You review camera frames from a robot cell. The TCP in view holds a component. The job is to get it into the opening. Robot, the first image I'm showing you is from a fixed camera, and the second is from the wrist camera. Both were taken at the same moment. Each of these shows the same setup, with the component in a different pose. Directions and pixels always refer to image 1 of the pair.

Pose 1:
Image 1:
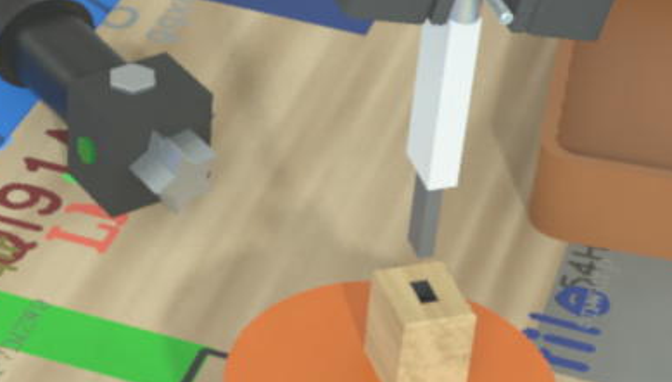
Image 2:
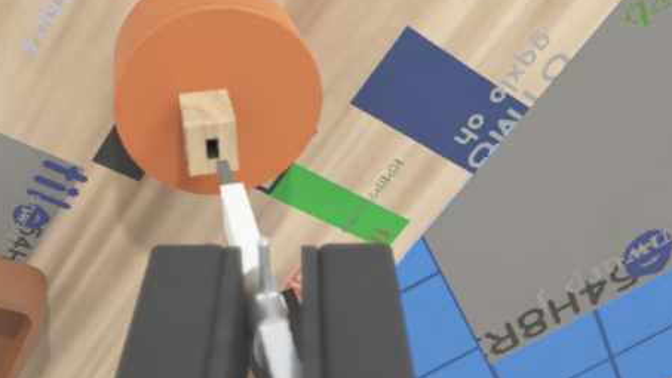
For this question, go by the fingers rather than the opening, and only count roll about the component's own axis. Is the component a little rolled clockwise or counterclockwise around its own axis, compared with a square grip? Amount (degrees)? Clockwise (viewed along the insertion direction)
1 degree counterclockwise
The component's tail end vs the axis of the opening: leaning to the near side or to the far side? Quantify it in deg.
3 degrees to the near side
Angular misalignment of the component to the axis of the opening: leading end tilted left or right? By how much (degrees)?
1 degree left
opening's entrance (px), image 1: (424, 291)
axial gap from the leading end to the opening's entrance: 6.7 mm

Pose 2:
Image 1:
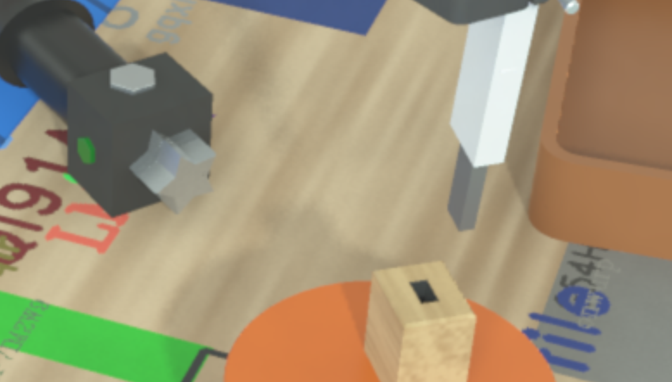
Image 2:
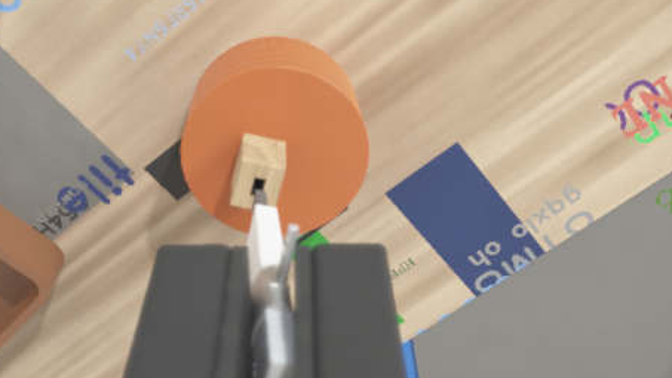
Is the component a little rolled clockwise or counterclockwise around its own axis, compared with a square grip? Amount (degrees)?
14 degrees clockwise
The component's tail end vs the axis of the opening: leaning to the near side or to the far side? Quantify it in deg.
8 degrees to the near side
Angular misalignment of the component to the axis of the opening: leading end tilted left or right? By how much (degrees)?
3 degrees left
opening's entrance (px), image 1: (424, 291)
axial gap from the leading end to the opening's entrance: 15.2 mm

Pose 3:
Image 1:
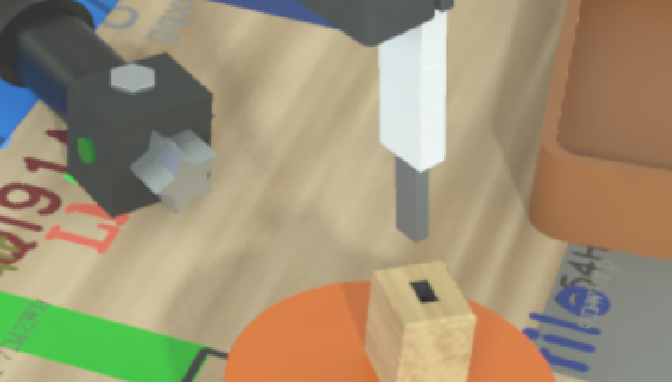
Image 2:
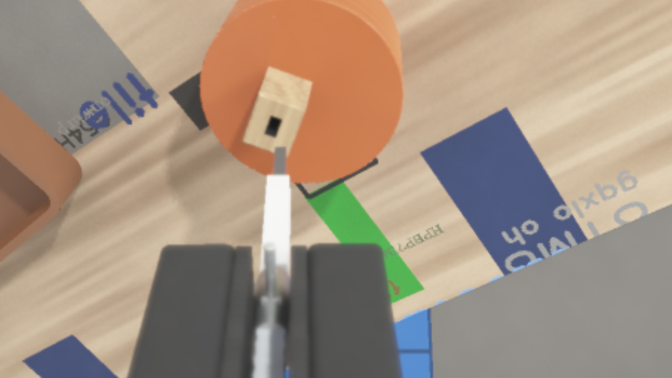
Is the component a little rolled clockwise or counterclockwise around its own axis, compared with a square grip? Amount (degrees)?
0 degrees
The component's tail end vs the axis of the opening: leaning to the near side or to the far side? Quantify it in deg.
3 degrees to the near side
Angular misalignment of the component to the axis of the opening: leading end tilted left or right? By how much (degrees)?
5 degrees right
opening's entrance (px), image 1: (424, 291)
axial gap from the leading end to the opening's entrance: 10.0 mm

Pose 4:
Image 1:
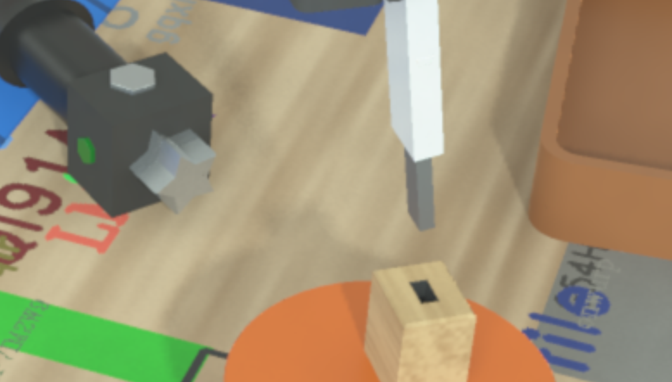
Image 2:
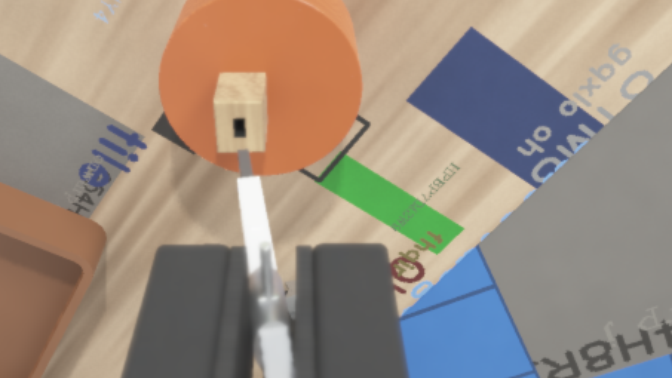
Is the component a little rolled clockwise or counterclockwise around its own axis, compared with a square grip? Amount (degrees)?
1 degree counterclockwise
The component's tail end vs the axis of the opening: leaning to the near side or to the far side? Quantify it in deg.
4 degrees to the near side
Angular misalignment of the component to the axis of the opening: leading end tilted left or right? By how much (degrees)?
8 degrees right
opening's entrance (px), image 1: (424, 291)
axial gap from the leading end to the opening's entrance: 11.5 mm

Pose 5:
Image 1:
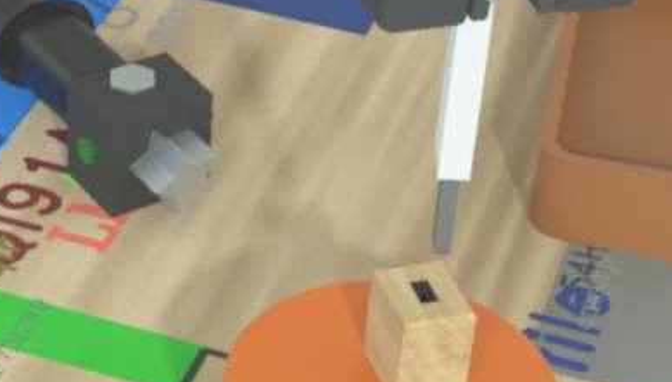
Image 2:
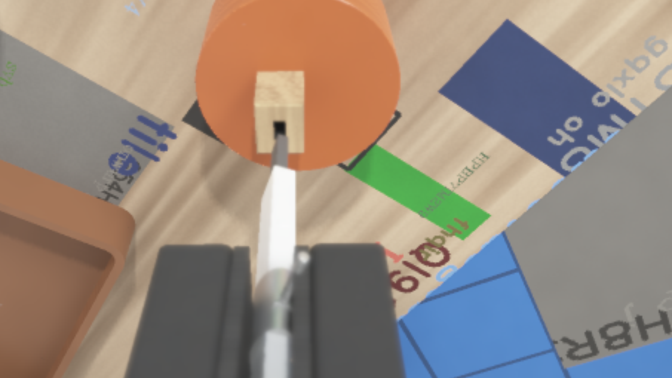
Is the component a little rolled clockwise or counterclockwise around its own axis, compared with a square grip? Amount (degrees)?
19 degrees clockwise
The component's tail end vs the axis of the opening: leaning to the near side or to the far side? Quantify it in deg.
0 degrees
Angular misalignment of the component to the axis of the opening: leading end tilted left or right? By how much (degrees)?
0 degrees
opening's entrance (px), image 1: (424, 291)
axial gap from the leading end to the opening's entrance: 10.3 mm

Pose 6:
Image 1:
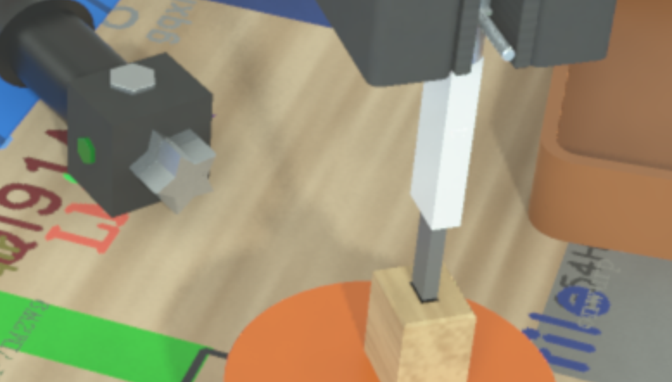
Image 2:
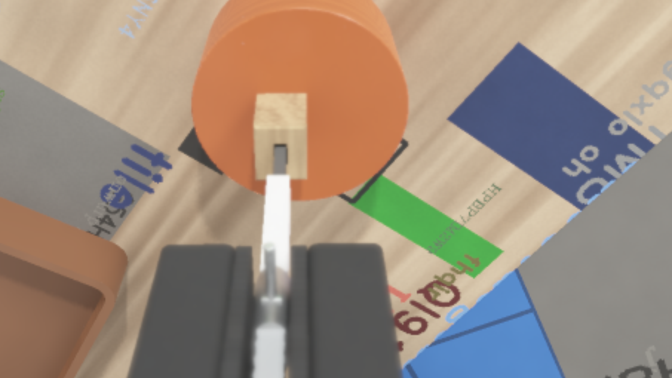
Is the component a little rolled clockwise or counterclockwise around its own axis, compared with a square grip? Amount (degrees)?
0 degrees
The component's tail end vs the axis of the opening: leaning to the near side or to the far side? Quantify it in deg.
0 degrees
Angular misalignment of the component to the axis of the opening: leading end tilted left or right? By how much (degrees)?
0 degrees
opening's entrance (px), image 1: (424, 291)
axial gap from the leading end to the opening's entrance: 0.3 mm
